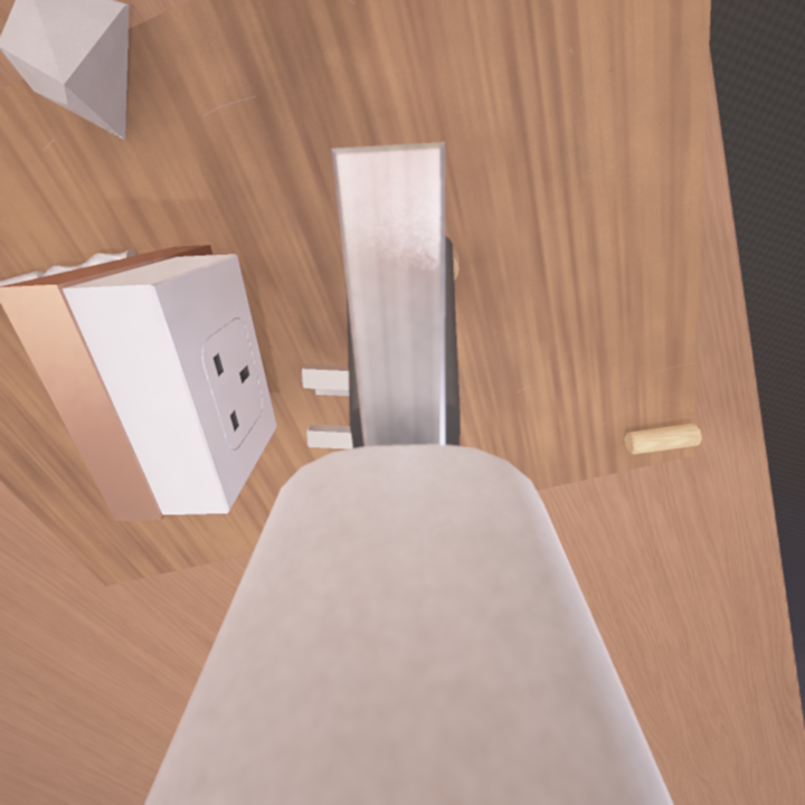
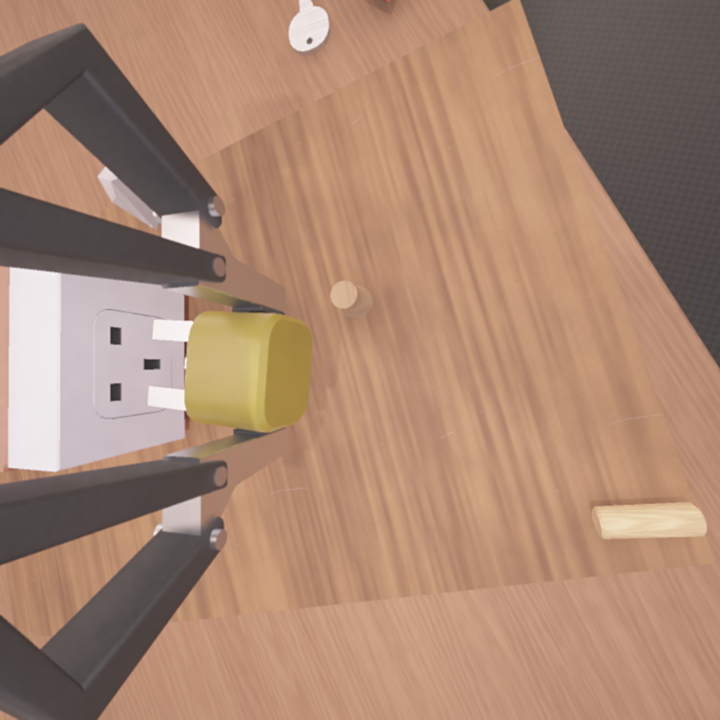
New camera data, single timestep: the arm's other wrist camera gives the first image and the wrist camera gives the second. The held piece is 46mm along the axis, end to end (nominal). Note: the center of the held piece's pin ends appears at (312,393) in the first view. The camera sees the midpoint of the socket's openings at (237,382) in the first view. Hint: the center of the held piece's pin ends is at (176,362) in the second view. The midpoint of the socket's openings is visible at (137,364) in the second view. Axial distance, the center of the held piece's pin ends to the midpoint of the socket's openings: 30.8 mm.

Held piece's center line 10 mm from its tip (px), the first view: (341,395)
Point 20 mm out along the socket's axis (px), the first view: (290,380)
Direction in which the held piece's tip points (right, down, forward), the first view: [-1.00, -0.05, 0.00]
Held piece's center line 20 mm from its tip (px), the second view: (223,367)
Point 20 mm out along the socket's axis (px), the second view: (176,363)
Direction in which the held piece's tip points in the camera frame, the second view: [-0.96, -0.07, 0.27]
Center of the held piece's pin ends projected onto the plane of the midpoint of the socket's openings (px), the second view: (110,364)
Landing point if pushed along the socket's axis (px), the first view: (224,397)
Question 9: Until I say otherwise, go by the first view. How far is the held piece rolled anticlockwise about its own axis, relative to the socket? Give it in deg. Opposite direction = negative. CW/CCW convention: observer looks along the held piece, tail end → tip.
0
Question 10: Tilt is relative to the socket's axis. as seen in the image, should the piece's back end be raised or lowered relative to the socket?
it should be raised.
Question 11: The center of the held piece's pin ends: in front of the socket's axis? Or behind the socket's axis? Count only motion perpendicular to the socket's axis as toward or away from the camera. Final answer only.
In front
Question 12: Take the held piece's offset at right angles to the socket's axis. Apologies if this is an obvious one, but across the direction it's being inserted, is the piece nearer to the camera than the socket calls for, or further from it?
nearer
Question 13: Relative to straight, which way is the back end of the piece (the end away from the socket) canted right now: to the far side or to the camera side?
Far side
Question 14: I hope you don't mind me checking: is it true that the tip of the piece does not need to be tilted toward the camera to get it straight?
Yes
